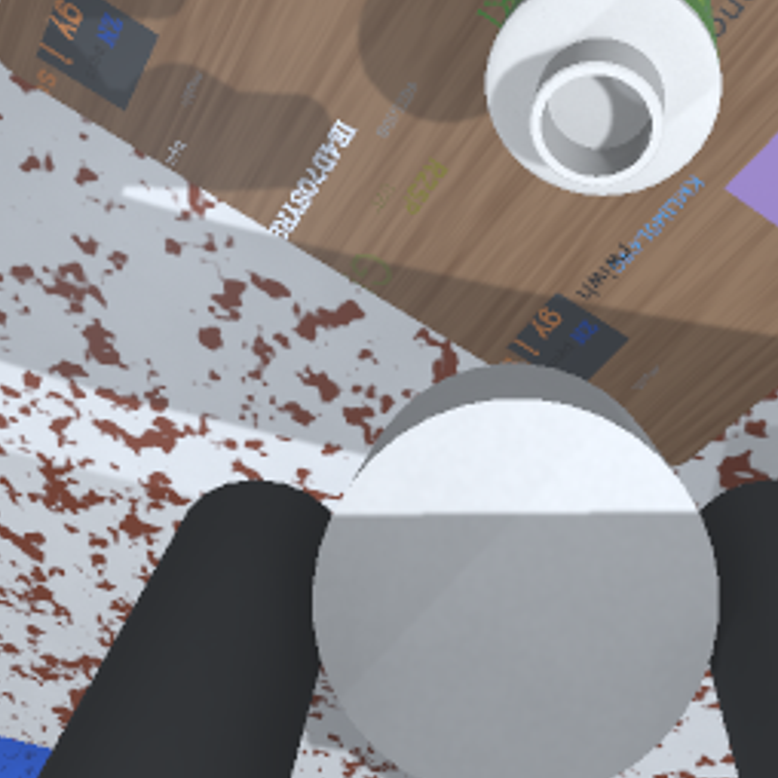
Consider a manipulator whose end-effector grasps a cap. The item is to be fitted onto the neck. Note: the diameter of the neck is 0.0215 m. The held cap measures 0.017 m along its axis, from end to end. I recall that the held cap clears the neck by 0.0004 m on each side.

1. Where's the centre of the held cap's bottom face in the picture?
(513,520)
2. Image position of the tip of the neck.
(595,127)
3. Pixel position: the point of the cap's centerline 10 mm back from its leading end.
(514,563)
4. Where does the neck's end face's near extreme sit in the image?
(606,66)
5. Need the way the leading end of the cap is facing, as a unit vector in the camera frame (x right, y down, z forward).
[-0.02, -0.01, 1.00]
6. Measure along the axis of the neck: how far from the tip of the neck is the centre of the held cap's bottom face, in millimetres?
80.6 mm
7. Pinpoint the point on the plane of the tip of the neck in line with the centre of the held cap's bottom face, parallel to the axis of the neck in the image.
(584,121)
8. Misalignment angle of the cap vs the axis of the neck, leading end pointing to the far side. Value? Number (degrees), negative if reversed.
32
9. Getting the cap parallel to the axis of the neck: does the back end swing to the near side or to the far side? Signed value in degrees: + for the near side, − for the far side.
-32
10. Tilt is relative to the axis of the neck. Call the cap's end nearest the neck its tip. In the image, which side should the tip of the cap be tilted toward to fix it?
Right
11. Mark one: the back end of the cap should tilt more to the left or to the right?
left
